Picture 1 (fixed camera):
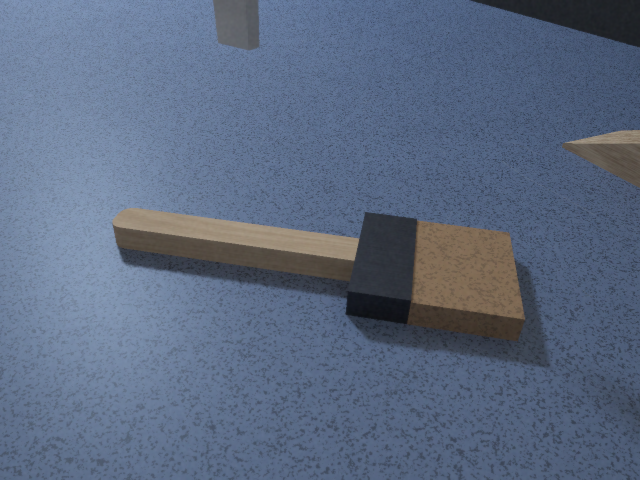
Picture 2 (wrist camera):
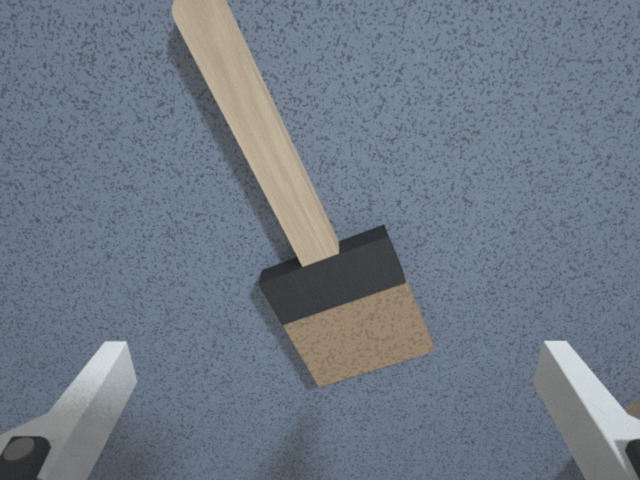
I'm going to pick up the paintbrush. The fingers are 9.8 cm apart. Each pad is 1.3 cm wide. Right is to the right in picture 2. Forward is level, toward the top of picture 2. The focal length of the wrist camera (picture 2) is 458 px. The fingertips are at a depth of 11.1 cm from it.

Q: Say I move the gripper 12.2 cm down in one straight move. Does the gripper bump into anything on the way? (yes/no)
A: yes
